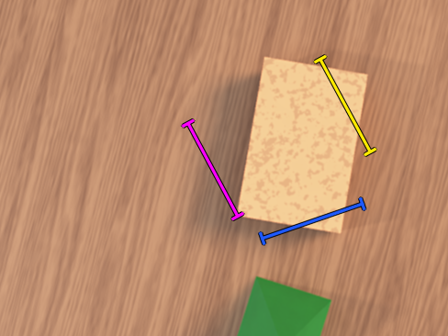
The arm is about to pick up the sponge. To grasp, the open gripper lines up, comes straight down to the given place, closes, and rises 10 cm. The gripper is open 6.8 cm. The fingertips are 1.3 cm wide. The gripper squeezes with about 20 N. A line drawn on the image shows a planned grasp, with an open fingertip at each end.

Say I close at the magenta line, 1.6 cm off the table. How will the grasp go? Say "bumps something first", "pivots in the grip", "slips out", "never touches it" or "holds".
bumps something first
